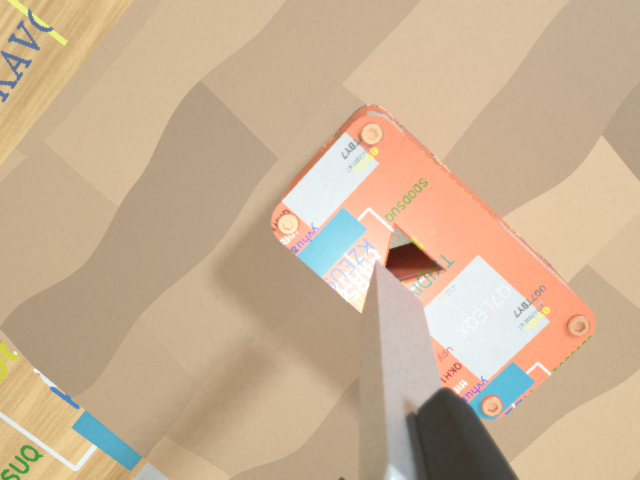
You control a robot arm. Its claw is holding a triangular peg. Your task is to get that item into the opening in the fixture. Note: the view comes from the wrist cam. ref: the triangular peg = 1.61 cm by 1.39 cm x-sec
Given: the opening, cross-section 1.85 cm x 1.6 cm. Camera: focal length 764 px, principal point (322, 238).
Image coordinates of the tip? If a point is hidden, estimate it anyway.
(385, 292)
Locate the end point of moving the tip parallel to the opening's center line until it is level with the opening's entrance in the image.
(383, 266)
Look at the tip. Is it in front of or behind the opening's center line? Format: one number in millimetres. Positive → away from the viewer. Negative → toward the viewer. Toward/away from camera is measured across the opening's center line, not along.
0.4
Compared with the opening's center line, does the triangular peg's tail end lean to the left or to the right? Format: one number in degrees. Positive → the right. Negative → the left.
0
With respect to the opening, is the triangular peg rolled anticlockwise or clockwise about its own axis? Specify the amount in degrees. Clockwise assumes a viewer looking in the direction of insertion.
1° clockwise
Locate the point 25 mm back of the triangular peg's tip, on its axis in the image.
(389, 328)
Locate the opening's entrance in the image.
(405, 262)
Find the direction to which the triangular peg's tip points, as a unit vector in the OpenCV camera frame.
[0.05, -0.24, 0.97]
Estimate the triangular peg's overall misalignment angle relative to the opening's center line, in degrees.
0
